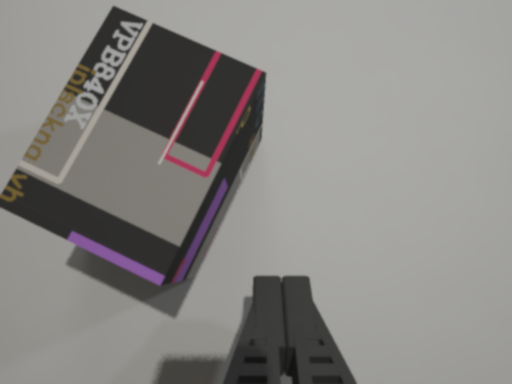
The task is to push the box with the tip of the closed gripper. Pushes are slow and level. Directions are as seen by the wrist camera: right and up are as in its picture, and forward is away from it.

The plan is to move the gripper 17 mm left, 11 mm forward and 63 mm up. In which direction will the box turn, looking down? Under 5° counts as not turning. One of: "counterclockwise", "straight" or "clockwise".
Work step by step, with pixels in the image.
The push goes from [280, 291] to [234, 121].
In the image, it goes mostly up.
The center of mass is at [160, 164].
The push's line passes right of the center of mass.
Pushing up, right of the center of mass, turns it counterclockwise.
Answer: counterclockwise

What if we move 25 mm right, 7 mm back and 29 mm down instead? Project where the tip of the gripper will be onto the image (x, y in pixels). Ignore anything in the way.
[353, 381]

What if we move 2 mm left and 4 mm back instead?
[276, 294]

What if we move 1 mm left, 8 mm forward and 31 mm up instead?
[277, 204]

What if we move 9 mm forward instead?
[278, 284]

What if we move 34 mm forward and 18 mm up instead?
[275, 232]
